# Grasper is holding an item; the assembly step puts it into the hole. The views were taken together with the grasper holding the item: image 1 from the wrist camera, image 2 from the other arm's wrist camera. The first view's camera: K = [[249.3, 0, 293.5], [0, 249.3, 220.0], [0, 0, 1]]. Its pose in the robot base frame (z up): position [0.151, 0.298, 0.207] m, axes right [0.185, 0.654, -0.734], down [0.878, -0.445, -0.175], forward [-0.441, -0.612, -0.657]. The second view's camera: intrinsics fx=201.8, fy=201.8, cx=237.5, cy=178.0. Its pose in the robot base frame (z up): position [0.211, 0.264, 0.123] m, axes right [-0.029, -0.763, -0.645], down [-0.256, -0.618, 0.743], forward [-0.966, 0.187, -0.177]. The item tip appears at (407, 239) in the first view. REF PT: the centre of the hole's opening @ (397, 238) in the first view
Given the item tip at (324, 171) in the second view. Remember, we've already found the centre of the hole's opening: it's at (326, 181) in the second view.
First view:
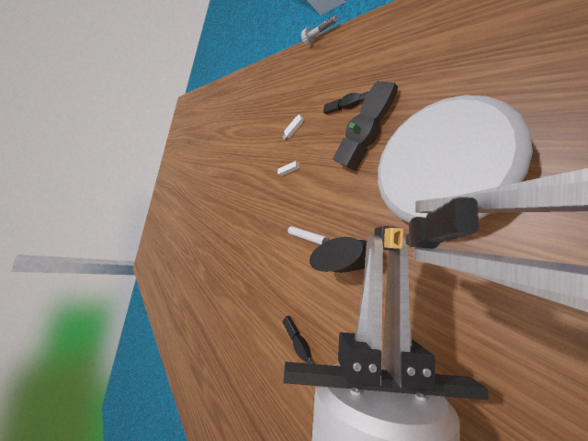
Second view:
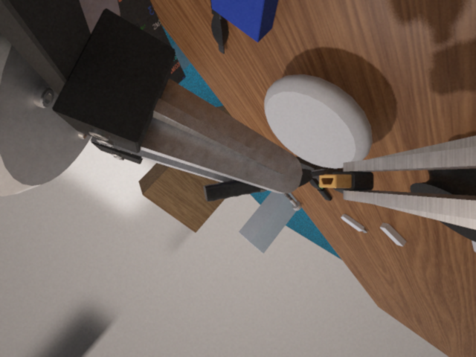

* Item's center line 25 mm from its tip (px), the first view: (424, 232)
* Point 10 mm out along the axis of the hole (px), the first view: (405, 238)
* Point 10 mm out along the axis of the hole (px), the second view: (310, 181)
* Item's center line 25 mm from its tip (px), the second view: (278, 179)
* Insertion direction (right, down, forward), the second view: [0.93, 0.00, 0.36]
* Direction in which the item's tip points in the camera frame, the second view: [0.96, -0.16, 0.25]
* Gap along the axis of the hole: 2 mm
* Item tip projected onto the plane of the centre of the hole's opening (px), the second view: (327, 171)
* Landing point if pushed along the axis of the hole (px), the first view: (406, 239)
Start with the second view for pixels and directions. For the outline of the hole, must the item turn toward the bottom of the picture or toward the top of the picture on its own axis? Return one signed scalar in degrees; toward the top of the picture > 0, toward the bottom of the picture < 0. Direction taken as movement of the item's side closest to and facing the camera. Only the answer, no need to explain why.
0
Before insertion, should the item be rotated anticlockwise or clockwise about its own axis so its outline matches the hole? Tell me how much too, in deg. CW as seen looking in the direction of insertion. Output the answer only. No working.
0 deg
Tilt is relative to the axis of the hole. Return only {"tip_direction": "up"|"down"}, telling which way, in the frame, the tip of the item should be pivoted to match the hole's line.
{"tip_direction": "down"}
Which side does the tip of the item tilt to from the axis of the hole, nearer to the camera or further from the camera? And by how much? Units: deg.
Nearer, 6 deg
